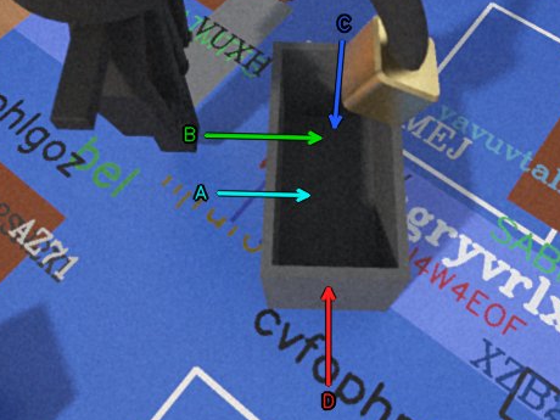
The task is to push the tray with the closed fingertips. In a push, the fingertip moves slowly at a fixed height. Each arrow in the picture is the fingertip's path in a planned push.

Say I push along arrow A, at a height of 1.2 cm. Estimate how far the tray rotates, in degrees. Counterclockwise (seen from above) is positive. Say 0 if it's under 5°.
0
